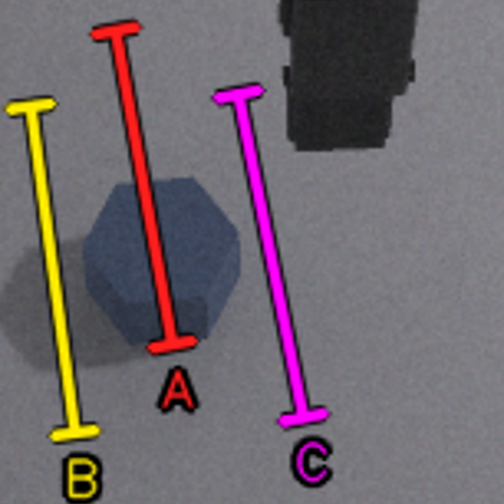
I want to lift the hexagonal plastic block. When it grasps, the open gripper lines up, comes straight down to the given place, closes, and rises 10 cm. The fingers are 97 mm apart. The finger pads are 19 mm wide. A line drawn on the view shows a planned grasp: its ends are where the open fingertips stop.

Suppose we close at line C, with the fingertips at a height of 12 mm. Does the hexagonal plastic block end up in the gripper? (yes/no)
no
